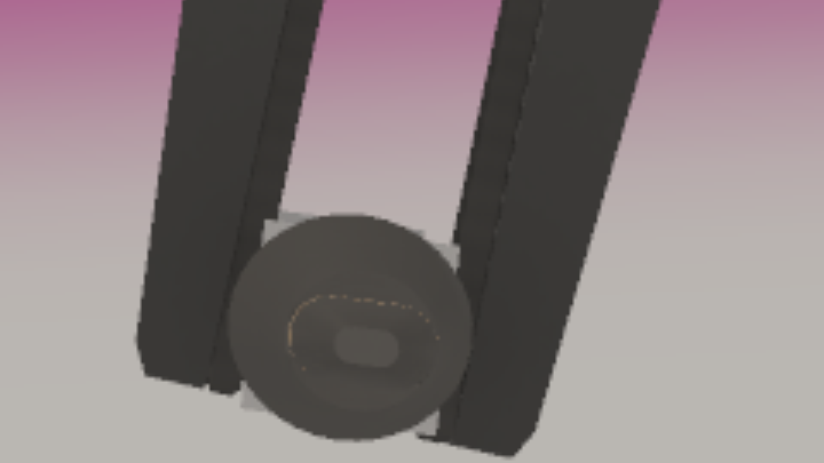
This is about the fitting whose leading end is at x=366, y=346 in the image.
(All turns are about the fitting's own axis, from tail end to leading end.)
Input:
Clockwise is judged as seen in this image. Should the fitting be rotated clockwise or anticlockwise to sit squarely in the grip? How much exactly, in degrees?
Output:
5° clockwise
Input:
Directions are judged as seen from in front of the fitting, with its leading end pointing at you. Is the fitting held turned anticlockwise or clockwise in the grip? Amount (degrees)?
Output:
5° anticlockwise
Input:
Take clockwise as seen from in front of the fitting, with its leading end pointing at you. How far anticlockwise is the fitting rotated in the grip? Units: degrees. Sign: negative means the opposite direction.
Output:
5
